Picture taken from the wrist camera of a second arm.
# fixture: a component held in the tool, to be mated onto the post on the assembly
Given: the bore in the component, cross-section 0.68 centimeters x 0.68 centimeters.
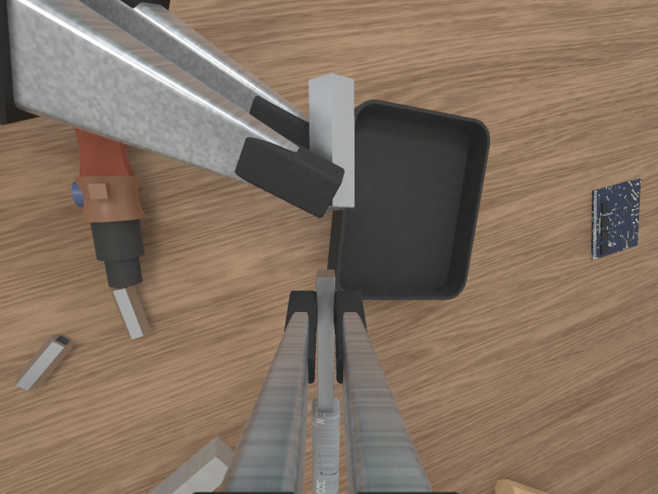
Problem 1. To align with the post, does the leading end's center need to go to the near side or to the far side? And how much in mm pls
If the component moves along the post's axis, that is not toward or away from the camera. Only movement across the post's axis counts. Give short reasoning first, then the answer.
Leading end at (332, 208), post at (325, 273)
Gap along the axis ≈ 25.2 mm
Pushed straight on, it lands at (331, 288)
Its miss has a component of 15.4 px to the near side
Scale that way ≈ 1.35 px/mm
Offset = 15.4 / 1.35 = 11.4 mm
Answer: Far side, 11.4 mm
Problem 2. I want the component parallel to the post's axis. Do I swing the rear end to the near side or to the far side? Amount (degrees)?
Near side, 18°
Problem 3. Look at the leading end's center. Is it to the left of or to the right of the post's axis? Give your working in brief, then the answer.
Leading end at (332, 208), post at (325, 273)
Gap along the axis ≈ 25.2 mm
Pushed straight on, it lands at (331, 288)
Its miss has a component of 6.1 px right
Scale that way ≈ 3.07 px/mm
Offset = 6.1 / 3.07 = 2.0 mm
Answer: Right
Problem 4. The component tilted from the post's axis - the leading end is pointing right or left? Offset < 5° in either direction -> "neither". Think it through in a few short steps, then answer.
Leading end at (332, 208)
30 mm back along its center line: (331, 99)
If it were straight, that would be at (333, 90)
The difference has a component of 1.4 px left
At about 3.81 px/mm, that's 1.4 / 3.81 = 0.4 mm
Its rear end leans asin(0.4 / 30) = 1° that way, so its leading end points right
Answer: neither
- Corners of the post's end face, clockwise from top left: (316, 269), (334, 269), (335, 277), (316, 277)
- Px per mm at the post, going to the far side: 1.2
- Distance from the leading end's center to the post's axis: 11.6 mm
